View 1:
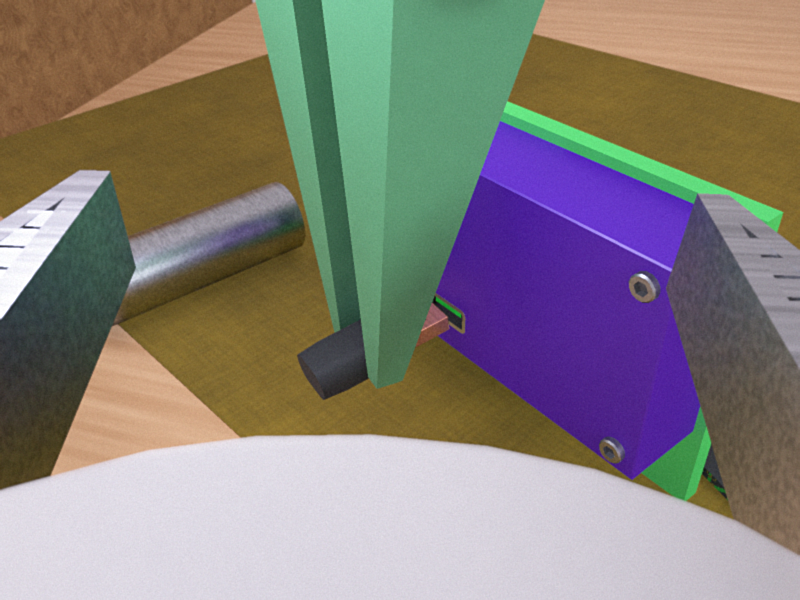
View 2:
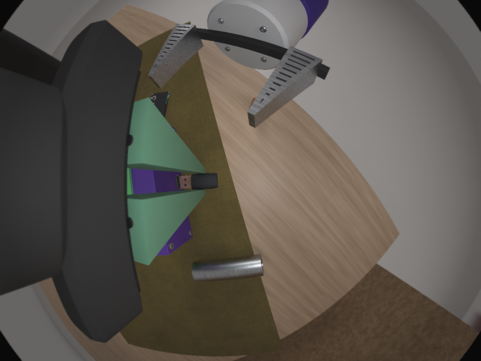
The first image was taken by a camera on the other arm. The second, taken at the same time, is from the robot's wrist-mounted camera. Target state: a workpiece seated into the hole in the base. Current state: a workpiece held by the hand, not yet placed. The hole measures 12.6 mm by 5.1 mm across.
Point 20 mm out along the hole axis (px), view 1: [384, 343]
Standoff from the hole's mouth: 3 mm
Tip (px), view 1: [435, 311]
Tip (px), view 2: [180, 182]
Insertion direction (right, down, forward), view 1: [0.78, -0.39, 0.48]
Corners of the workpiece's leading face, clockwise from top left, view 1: [422, 292], [448, 316], [450, 329], [424, 306]
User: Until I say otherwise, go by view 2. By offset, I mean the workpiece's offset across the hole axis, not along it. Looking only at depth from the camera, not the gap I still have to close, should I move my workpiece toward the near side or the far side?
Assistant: Toward the far side.
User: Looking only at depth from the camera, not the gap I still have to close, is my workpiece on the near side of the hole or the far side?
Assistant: It's on the near side.
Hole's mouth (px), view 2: [178, 182]
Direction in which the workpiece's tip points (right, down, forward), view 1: [0.84, -0.43, 0.32]
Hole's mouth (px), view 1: [445, 311]
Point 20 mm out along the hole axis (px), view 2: [196, 178]
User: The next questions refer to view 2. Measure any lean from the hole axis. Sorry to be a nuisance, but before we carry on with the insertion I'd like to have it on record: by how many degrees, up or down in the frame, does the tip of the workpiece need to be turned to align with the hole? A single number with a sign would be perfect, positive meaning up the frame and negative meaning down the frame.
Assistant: -7.7°
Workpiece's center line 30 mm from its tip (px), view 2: [210, 180]
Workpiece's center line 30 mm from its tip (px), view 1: [333, 364]
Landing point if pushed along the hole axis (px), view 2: [178, 183]
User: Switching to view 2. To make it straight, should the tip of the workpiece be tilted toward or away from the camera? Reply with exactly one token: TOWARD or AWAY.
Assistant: AWAY
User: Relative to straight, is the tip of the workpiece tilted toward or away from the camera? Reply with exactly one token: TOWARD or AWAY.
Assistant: TOWARD
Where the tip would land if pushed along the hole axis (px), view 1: [443, 306]
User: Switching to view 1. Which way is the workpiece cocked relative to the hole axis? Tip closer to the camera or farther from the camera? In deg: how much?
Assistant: Closer, 10.0°
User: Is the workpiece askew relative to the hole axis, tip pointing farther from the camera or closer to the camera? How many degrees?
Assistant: Closer, 10.0°
